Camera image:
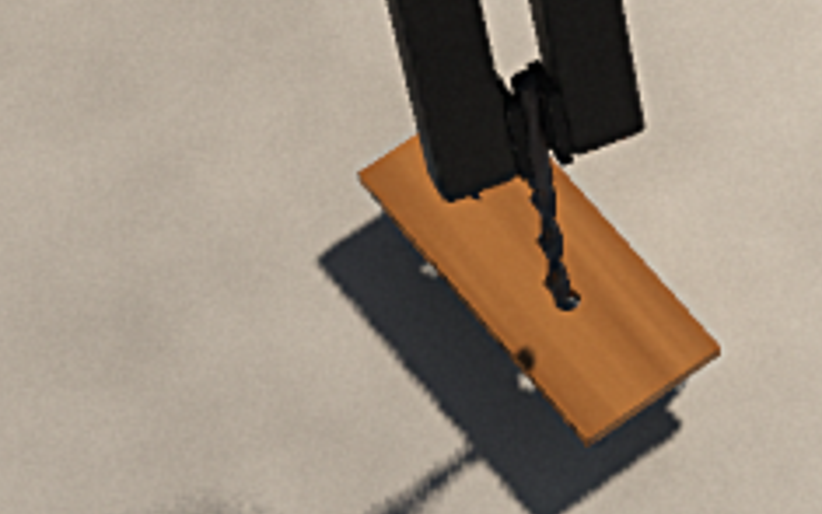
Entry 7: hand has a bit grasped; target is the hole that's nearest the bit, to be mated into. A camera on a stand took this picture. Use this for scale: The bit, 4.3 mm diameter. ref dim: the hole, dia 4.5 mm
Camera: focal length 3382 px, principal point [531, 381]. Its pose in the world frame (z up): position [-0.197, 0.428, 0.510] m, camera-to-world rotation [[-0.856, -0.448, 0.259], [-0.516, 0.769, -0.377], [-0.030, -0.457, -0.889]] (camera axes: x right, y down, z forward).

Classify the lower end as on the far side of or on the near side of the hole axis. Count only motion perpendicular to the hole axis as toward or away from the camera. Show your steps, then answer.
Lower end at [559, 298], hole at [566, 299]
Gap along the axis ≈ 8.9 mm
Pushed straight in, it lands at [560, 323]
Its miss has a component of 23.8 px to the near side
Scale that way ≈ 5.28 px/mm
Offset = 23.8 / 5.28 = 4.5 mm
=> near side

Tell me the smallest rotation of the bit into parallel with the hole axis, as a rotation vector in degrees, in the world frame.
[-6, -9, 0]

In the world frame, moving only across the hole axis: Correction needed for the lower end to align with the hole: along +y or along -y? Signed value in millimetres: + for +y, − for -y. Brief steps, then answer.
Move right ≈ 1.3 mm, along [-0.84, -0.55, 0.00]
Move to the far side ≈ 4.5 mm, along [0.55, -0.84, 0.00]
y: 1.3 × -0.55 + 4.5 × -0.84 = -4.5 mm
=> -4.5

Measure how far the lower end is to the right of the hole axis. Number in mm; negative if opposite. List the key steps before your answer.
Lower end at [559, 298], hole at [566, 299]
Gap along the axis ≈ 8.9 mm
Pushed straight in, it lands at [560, 323]
Its miss has a component of 7.7 px left
Scale that way ≈ 6.0 px/mm
Offset = 7.7 / 6.0 = 1.3 mm
=> -1.3

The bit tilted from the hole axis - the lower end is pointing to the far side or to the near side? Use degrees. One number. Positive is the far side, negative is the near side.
-10

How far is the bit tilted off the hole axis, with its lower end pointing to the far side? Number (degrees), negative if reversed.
-10

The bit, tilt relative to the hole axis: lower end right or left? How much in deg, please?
4° right

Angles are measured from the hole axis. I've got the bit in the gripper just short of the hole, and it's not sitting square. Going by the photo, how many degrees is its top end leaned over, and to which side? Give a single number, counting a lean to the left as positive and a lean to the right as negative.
4°

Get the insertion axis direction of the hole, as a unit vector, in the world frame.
[0.00, 0.00, -1.00]
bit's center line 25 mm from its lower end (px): [543, 201]
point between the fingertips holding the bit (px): [537, 156]
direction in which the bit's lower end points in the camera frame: [0.10, 0.59, 0.80]
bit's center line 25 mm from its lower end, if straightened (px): [555, 222]
